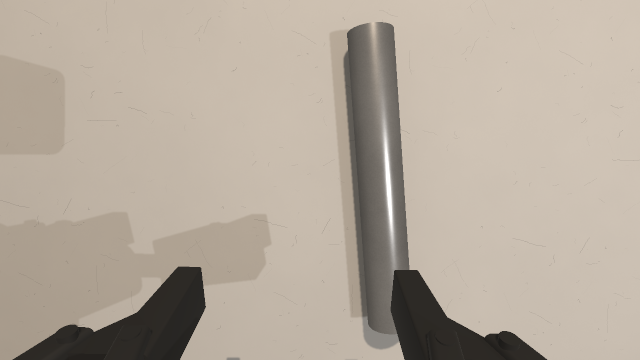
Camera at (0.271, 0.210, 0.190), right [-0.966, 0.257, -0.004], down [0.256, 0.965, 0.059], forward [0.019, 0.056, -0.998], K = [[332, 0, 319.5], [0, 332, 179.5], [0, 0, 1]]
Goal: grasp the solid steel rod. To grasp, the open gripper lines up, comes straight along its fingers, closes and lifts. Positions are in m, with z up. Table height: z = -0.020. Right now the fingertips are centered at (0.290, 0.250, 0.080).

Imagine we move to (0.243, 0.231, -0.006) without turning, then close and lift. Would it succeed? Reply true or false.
true

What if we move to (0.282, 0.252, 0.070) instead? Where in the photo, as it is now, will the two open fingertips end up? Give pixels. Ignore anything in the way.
(235, 278) and (408, 280)

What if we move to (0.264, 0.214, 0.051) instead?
(263, 164) and (415, 166)

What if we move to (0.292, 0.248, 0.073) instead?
(203, 275) and (381, 278)
